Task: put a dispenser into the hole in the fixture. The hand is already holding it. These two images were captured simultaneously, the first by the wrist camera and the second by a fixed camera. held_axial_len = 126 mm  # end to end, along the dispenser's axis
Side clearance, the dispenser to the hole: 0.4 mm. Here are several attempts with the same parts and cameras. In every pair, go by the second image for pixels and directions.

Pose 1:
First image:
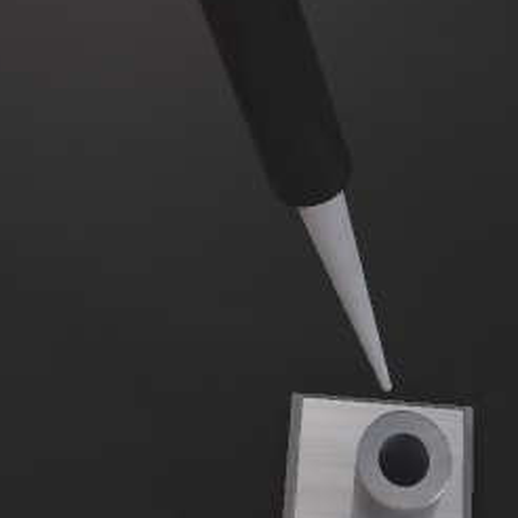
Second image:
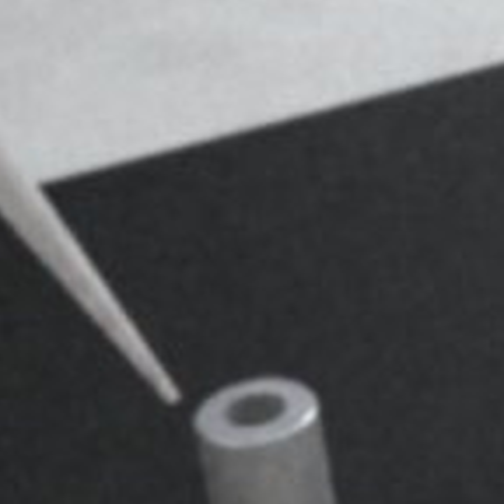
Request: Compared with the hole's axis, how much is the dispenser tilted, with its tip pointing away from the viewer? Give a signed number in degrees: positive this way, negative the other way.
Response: -5
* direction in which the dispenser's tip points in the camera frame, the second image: [0.55, 0.78, 0.30]

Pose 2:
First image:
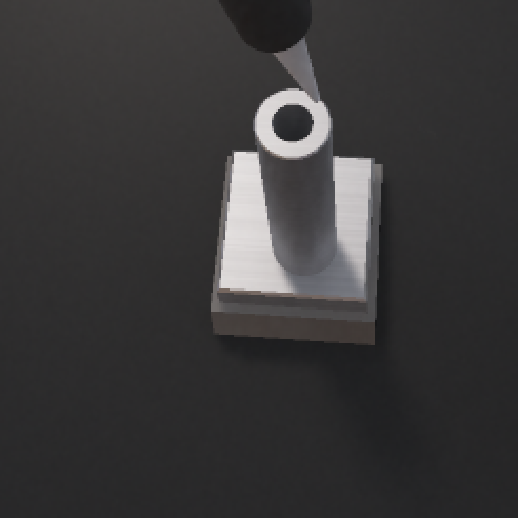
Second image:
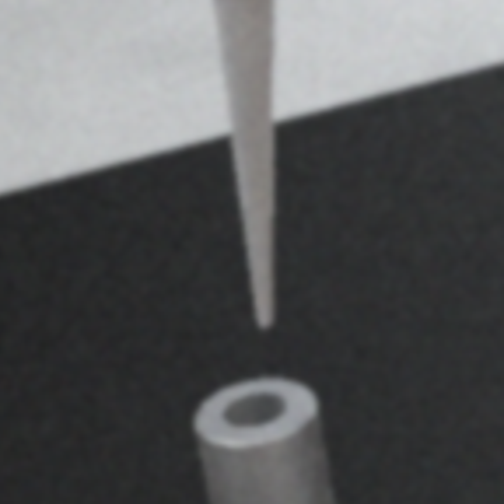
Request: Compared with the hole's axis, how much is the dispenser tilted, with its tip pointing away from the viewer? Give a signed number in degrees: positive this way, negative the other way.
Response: 13
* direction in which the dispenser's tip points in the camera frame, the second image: [0.03, 0.83, 0.56]

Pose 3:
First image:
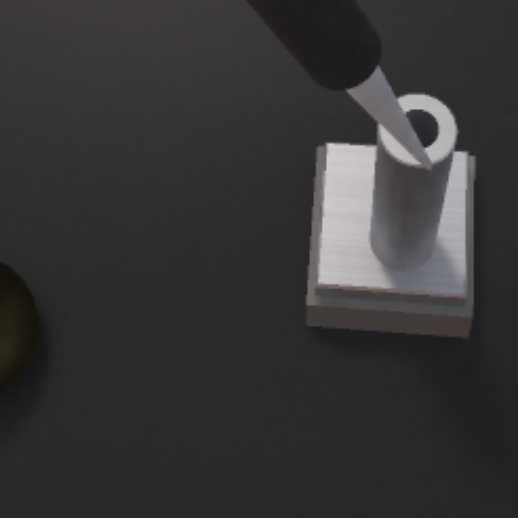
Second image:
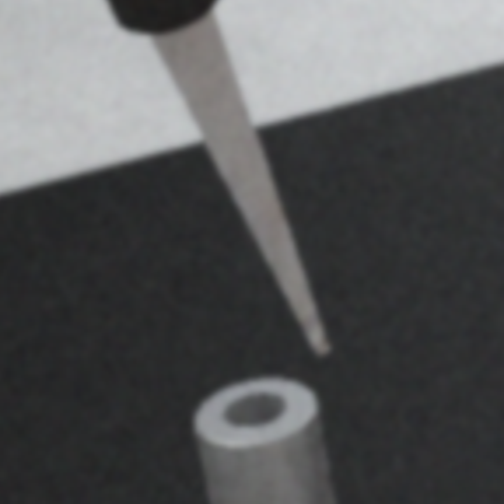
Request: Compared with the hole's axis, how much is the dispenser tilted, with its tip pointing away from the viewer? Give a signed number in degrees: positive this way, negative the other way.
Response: 15
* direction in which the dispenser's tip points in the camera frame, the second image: [0.29, 0.75, 0.60]
